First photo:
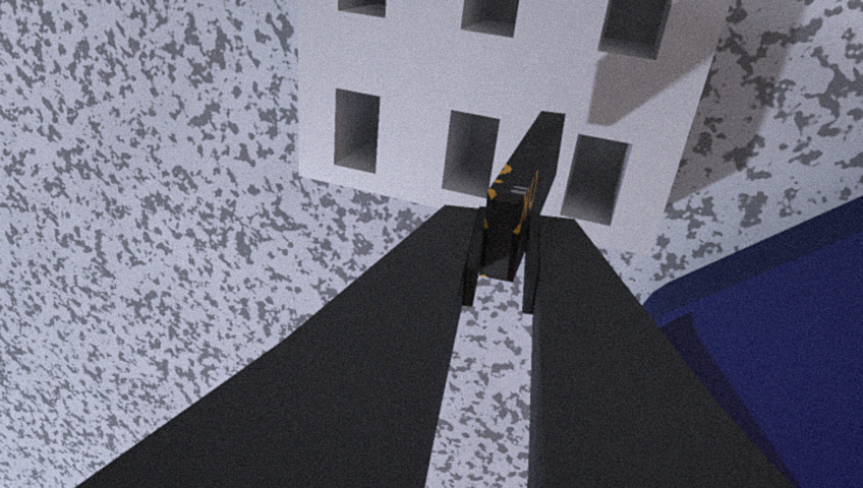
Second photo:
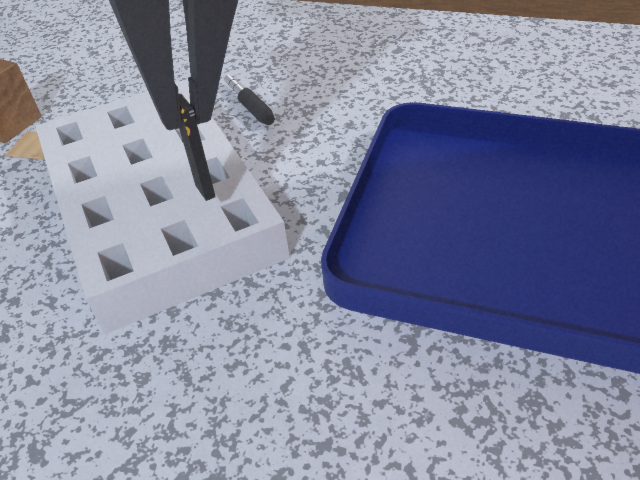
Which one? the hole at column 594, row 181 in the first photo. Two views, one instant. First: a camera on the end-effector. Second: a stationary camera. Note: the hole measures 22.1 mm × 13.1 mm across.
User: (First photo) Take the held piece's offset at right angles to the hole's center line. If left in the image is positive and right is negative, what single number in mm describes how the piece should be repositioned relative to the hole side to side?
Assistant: -13 mm

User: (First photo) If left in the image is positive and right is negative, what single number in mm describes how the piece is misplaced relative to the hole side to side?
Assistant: +13 mm

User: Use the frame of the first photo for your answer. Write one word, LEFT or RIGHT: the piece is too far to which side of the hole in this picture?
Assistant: LEFT

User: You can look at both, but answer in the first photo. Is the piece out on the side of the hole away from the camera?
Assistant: No

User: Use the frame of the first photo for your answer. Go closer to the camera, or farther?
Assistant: Farther.

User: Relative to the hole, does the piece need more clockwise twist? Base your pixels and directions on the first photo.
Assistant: Yes.

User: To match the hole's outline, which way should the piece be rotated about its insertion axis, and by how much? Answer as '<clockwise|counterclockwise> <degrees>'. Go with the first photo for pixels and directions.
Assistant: clockwise 3.2

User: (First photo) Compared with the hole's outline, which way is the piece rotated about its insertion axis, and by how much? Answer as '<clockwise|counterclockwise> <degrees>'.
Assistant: counterclockwise 3.2
